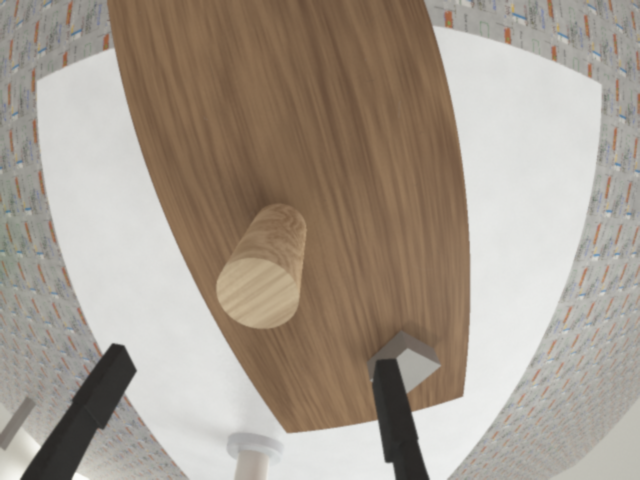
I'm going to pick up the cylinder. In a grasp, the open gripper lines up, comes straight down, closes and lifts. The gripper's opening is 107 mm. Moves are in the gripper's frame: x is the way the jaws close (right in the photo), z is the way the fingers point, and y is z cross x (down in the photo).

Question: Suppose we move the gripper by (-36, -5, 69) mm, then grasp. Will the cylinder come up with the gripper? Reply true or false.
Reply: false
